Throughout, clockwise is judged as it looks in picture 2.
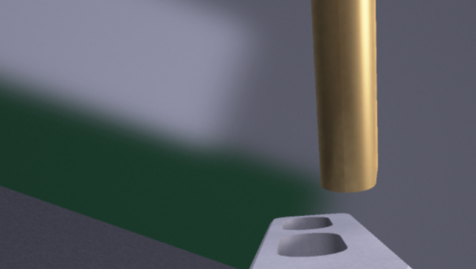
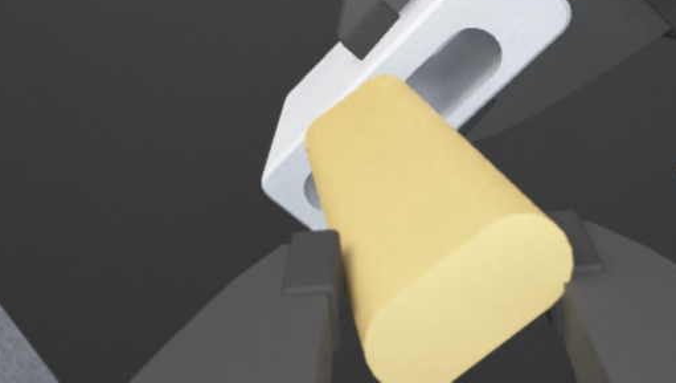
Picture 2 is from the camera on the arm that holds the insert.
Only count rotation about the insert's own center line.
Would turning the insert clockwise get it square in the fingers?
Yes
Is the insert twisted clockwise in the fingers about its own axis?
No
